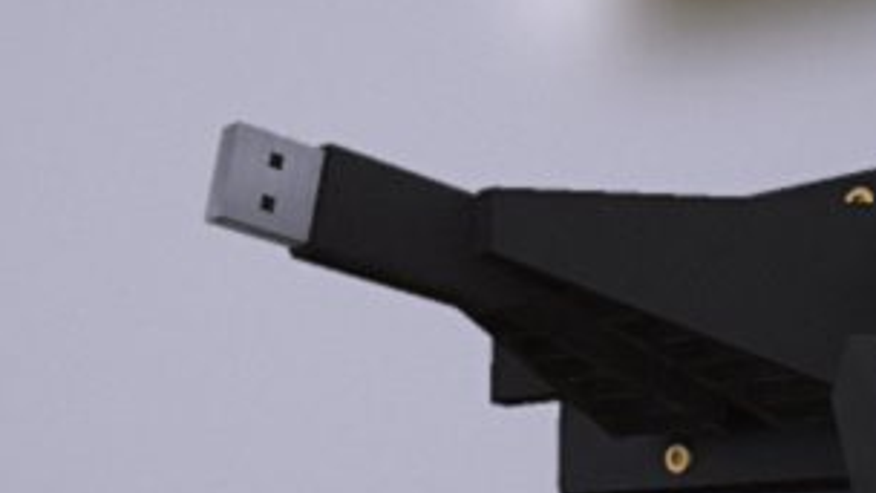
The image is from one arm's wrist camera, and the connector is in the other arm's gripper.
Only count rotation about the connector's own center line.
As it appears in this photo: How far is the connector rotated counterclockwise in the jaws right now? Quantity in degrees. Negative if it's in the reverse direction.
-6.7
